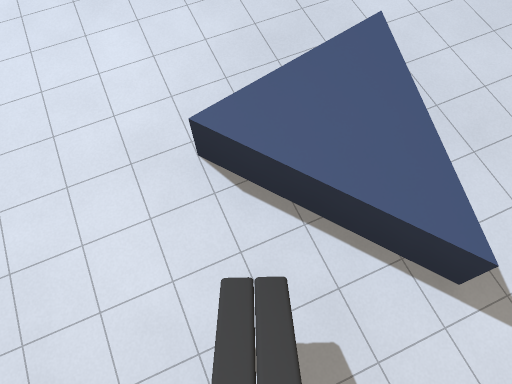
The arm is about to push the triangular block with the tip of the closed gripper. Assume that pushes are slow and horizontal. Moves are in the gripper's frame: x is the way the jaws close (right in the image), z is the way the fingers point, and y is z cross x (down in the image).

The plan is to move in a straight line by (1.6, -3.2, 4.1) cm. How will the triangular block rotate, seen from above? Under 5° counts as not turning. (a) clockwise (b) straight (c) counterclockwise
a
